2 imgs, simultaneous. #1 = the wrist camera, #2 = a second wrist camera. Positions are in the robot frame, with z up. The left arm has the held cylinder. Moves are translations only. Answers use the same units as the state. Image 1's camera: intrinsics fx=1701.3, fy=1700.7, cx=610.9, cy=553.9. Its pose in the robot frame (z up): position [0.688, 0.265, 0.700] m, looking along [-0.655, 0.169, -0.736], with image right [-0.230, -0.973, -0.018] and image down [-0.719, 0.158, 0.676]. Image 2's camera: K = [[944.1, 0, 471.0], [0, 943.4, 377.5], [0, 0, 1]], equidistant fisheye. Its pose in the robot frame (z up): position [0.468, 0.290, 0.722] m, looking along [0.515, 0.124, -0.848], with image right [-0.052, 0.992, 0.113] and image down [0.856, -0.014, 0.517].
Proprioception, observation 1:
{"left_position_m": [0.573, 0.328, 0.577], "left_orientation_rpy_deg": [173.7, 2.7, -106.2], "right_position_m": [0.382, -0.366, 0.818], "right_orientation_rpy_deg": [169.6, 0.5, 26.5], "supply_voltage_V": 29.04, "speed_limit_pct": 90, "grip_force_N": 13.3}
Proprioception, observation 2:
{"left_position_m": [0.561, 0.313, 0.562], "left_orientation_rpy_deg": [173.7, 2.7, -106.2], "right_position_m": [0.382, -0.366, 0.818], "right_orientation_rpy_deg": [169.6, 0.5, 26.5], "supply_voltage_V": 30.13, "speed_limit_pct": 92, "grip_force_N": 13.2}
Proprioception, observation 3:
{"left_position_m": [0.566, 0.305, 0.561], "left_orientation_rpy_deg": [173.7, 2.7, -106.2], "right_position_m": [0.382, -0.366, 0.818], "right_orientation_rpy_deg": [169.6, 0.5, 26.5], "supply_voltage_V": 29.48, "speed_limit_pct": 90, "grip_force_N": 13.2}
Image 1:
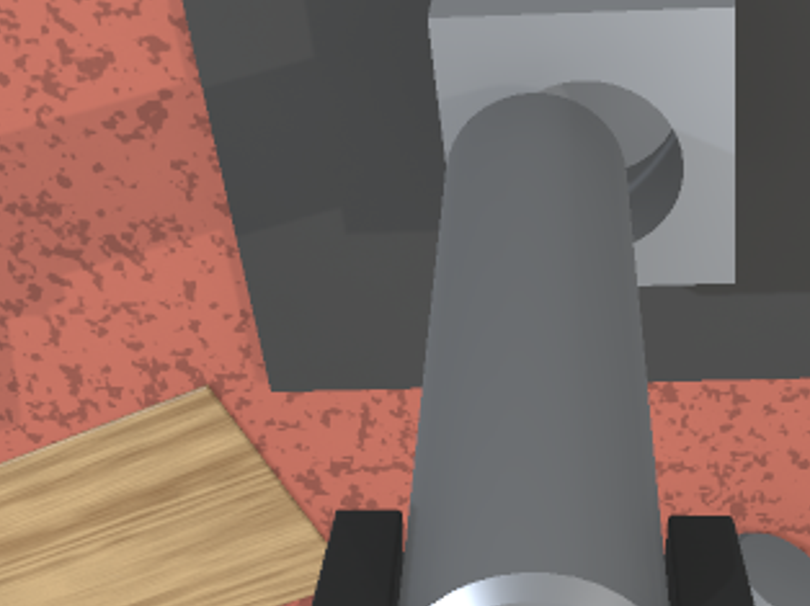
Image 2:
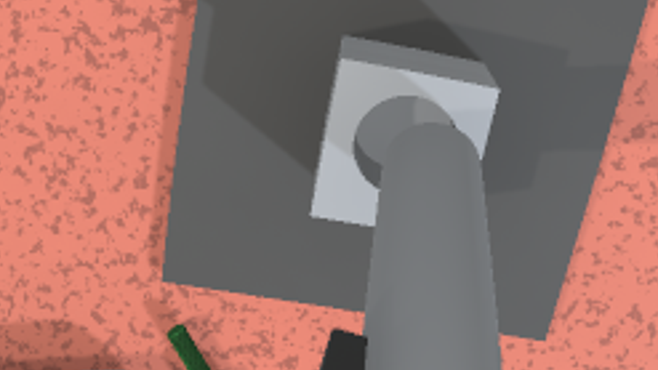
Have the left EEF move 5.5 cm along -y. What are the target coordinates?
[0.566, 0.250, 0.561]
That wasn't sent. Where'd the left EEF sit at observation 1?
[0.573, 0.328, 0.577]
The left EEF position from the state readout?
[0.566, 0.305, 0.561]
